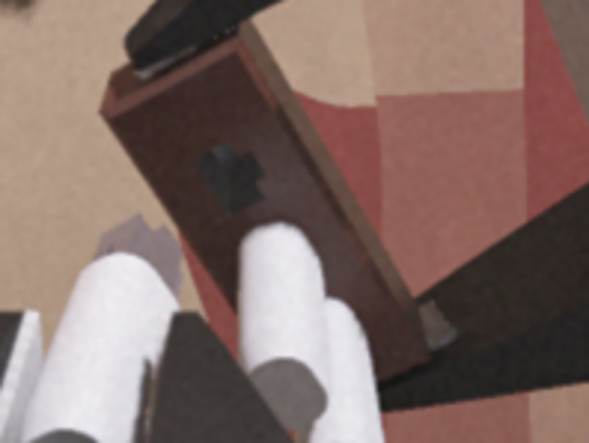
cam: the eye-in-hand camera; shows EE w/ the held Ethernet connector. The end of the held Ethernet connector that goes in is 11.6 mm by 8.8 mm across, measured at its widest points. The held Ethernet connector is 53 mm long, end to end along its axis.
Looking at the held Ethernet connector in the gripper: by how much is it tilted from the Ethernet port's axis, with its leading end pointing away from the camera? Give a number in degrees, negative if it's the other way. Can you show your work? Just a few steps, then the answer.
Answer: Leading end at [143, 253]
30 mm back along its center line: [110, 362]
If it were straight, that would be at [123, 374]
The difference has a component of 10.6 px towards the camera
At about 6.6 px/mm, that's 10.6 / 6.6 = 1.6 mm
Its back end leans asin(1.6 / 30) = 3° that way, so its leading end points away from the camera
Answer: 3

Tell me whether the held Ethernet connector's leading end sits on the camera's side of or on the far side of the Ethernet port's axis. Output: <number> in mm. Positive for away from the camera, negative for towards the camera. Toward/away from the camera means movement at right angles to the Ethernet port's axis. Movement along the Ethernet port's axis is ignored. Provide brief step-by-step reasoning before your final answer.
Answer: Leading end at [143, 253], Ethernet port at [229, 179]
Gap along the axis ≈ 24.1 mm
Pushed straight in, it lands at [155, 181]
Its miss has a component of 8.8 px away from the camera
Scale that way ≈ 5.4 px/mm
Offset = 8.8 / 5.4 = 1.6 mm
Answer: 1.6

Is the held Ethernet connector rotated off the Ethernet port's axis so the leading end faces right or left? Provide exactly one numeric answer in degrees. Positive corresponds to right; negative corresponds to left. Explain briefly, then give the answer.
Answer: Leading end at [143, 253]
30 mm back along its center line: [110, 362]
If it were straight, that would be at [123, 374]
The difference has a component of 13.8 px left
At about 8.13 px/mm, that's 13.8 / 8.13 = 1.7 mm
Its back end leans asin(1.7 / 30) = 3° that way, so its leading end points right
Answer: 3

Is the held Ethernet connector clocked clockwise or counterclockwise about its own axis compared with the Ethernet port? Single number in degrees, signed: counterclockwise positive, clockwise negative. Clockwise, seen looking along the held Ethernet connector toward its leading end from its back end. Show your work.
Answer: Across its leading end, its midline runs from [121, 222] to [165, 283]
Matched to the Ethernet port, that would run from [122, 221] to [163, 284]
So it's rolled about 2° counterclockwise
Answer: 2
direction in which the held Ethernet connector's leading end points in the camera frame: [0.07, -0.43, 0.90]
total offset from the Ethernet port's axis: 12.3 mm
